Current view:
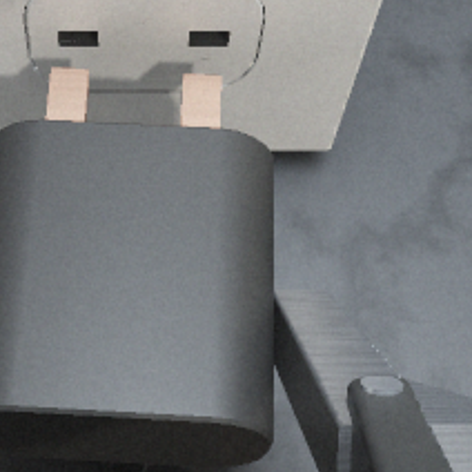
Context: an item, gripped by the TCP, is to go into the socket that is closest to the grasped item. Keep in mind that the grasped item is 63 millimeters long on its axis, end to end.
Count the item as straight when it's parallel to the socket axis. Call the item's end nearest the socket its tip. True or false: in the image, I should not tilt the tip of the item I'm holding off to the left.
False
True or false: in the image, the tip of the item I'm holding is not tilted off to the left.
True
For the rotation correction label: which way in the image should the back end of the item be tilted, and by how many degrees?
Right, 3°
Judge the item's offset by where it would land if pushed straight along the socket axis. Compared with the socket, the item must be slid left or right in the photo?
Right
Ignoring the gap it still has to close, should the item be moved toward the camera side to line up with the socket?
Yes
